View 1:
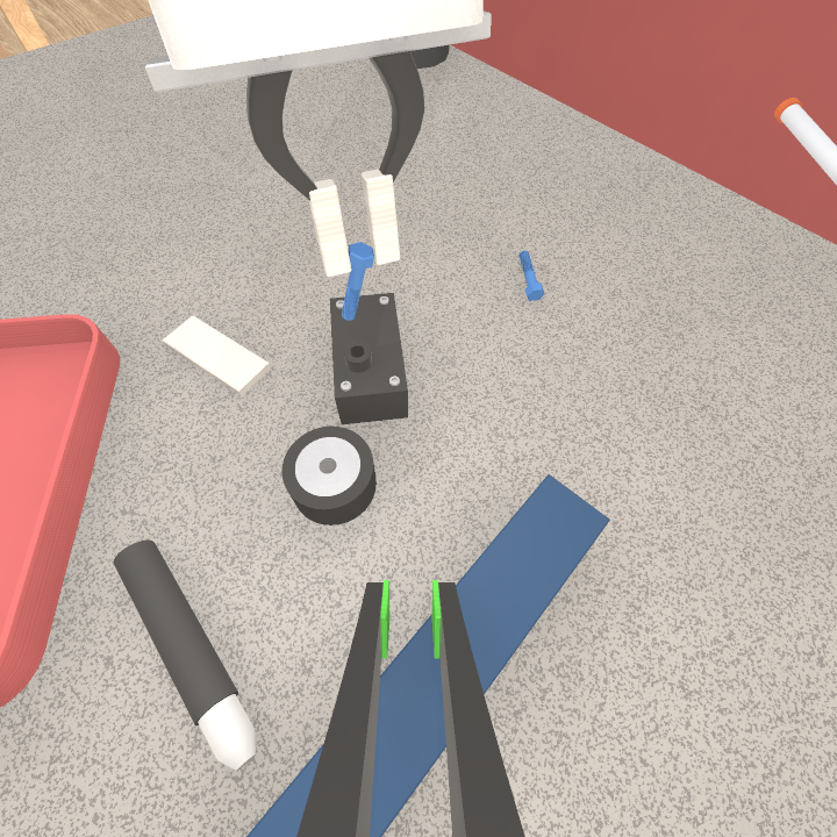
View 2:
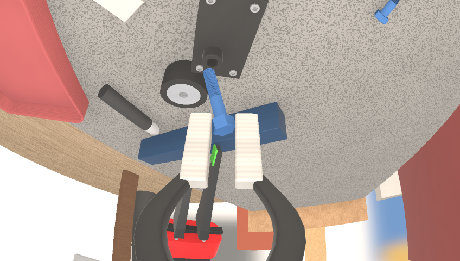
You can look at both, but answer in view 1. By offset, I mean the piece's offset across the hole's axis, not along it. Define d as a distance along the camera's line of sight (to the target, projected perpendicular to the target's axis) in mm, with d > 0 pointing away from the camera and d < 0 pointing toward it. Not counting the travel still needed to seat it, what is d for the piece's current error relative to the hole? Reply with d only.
8.2
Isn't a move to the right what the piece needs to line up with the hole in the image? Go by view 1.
Yes
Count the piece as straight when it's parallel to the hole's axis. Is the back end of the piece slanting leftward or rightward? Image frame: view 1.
It slants rightward.
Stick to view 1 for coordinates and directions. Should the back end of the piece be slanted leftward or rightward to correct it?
It should be slanted leftward.
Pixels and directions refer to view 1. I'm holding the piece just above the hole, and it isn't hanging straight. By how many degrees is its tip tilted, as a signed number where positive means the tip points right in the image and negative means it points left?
-15°
